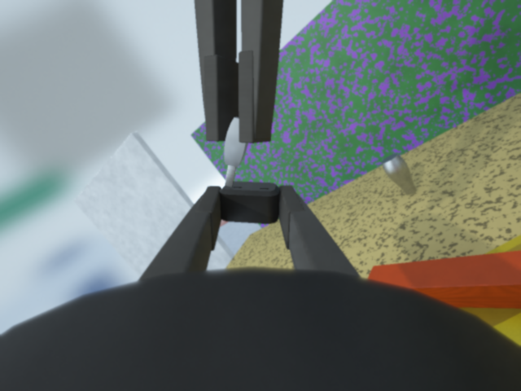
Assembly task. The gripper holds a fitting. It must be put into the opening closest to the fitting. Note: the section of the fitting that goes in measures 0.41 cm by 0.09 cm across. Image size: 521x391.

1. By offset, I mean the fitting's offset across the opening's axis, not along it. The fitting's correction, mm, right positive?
4.4 mm
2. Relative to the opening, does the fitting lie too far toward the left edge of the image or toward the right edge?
It lies too far toward the left edge.
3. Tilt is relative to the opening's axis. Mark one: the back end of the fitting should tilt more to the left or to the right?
left
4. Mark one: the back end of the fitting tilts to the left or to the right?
right
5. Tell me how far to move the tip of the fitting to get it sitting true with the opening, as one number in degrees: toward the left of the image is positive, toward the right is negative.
-12°
